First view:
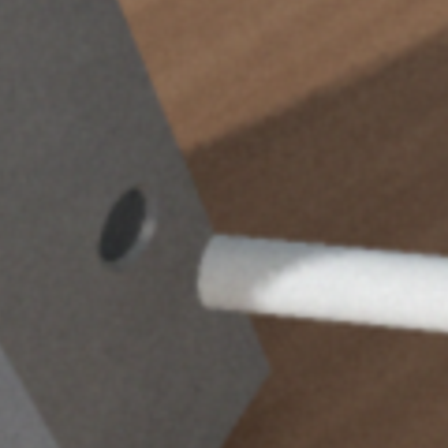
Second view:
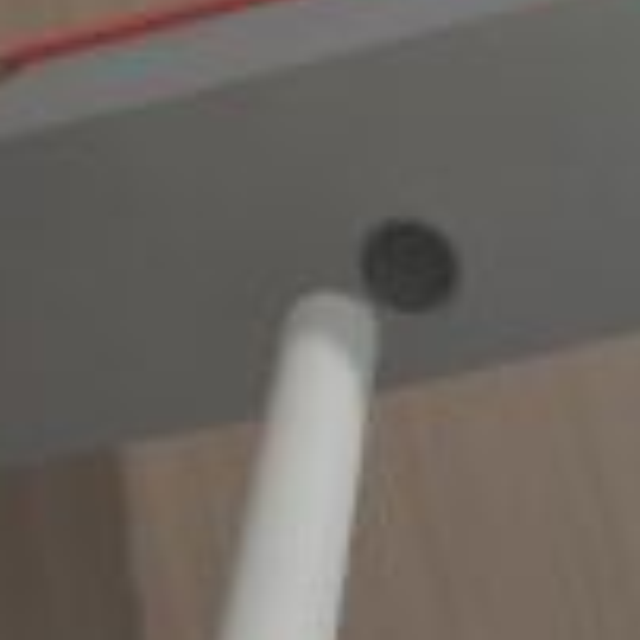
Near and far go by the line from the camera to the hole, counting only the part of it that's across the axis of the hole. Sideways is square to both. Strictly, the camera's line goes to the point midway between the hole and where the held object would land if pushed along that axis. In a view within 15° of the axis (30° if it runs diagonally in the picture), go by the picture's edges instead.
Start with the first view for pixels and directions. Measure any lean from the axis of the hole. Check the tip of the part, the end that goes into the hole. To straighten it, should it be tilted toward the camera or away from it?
Away from it
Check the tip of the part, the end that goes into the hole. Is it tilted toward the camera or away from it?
Toward the camera
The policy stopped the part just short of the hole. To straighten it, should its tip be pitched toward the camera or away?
Its tip should be pitched away from the camera.
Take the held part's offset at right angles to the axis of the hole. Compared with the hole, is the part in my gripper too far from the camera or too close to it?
It's too far from the camera.
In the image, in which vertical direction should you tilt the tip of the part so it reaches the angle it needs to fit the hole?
Up
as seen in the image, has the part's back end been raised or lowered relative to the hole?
it's been raised.
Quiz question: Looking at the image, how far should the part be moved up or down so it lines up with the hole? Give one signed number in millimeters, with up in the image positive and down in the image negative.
+1.3 mm
